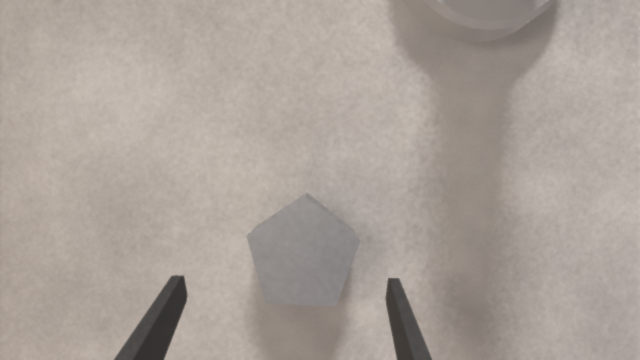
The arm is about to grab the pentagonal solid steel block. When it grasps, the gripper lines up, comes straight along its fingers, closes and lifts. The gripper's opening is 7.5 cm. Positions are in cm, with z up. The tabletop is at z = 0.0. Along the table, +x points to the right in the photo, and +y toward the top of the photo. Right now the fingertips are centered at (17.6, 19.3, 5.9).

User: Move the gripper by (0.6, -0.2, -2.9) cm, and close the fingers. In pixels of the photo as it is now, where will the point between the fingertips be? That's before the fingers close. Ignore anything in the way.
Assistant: (304, 271)

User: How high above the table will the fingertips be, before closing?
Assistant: 3.0 cm

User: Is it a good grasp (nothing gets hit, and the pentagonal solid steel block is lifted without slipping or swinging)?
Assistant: No.
